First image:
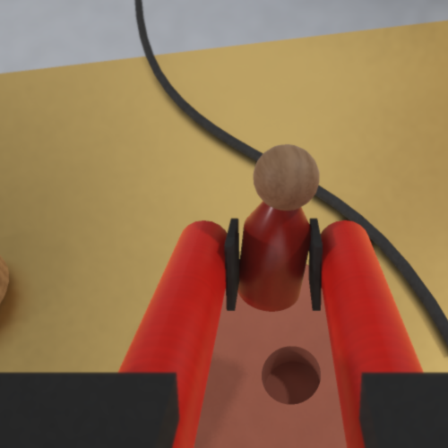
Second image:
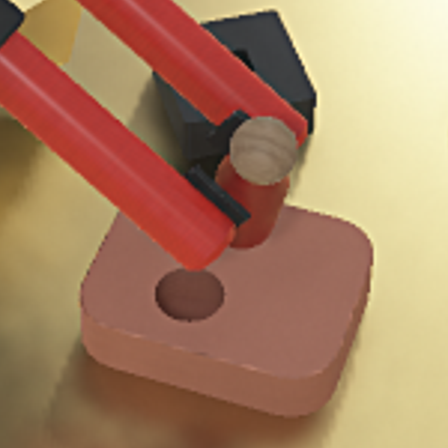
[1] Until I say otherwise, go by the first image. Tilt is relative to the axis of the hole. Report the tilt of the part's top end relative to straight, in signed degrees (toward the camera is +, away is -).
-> -14°
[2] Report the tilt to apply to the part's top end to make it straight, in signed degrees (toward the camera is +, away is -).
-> +14°
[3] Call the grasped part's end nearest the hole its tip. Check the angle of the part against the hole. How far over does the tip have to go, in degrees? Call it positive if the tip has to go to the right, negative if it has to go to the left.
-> +12°
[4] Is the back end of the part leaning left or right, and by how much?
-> Right, 12°
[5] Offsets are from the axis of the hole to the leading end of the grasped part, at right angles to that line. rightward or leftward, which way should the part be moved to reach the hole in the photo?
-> rightward
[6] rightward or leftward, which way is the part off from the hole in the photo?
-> leftward
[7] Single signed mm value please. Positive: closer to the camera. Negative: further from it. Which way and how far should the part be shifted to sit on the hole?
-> 11
